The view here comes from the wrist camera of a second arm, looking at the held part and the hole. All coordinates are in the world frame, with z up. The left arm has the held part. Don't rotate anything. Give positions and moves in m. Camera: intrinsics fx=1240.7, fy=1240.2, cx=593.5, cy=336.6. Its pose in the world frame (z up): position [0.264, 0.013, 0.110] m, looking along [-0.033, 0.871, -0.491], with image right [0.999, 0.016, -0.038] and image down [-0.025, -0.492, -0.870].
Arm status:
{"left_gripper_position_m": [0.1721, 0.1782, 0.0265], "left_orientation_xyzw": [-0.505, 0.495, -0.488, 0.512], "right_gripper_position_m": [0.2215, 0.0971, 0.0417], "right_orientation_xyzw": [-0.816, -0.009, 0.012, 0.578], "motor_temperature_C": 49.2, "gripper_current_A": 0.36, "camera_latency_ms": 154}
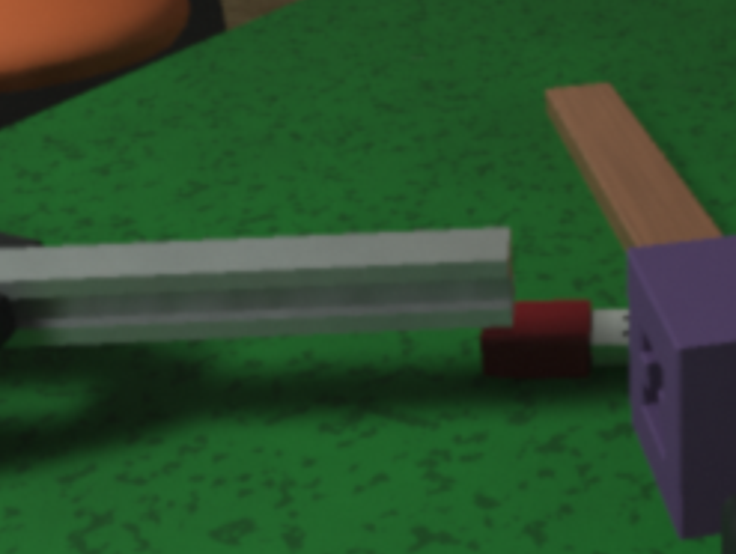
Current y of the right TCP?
0.0971

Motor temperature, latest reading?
49.2 C
